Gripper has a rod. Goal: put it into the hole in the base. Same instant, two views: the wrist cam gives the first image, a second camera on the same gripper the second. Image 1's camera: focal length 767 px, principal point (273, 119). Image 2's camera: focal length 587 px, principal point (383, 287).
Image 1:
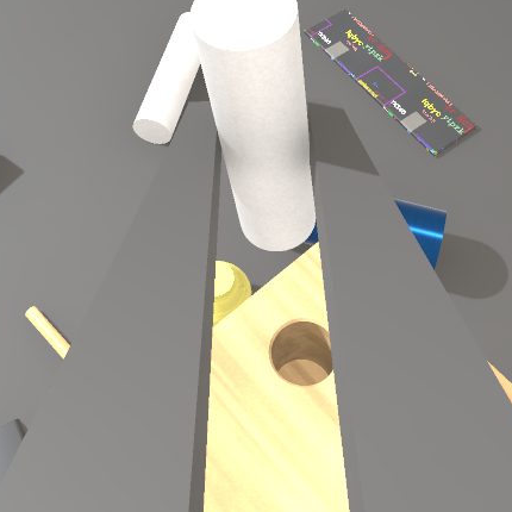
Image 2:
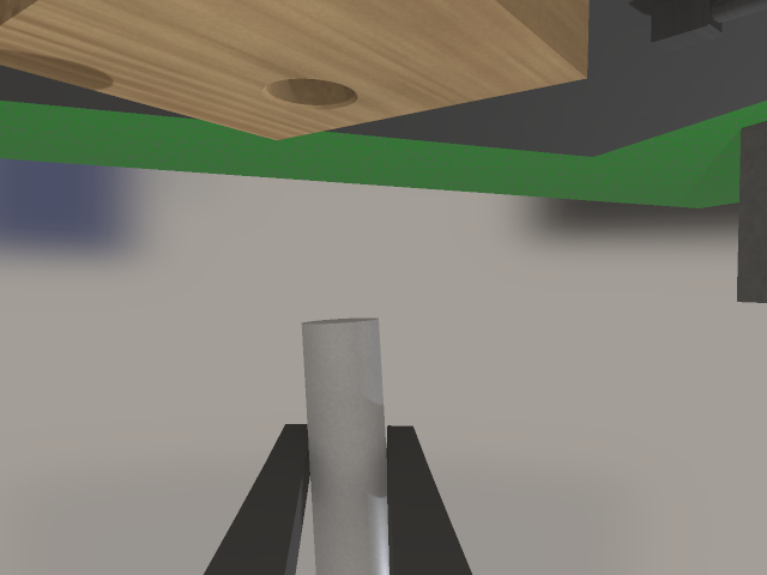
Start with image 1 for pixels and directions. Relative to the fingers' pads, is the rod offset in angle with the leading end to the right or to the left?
Right

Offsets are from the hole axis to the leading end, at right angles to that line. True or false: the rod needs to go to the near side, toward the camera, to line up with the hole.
True

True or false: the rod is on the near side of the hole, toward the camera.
False

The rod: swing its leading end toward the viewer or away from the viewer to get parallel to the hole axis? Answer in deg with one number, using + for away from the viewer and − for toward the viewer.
-1

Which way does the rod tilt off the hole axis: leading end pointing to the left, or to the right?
Right
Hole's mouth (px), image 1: (304, 351)
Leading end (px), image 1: (278, 217)
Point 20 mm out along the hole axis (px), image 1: (305, 324)
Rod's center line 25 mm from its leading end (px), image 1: (268, 162)
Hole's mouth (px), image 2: (310, 95)
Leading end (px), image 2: (340, 320)
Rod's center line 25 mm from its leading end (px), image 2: (346, 420)
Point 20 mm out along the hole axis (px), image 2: (308, 185)
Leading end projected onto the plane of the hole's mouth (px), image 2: (344, 116)
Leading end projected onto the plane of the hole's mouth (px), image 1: (278, 302)
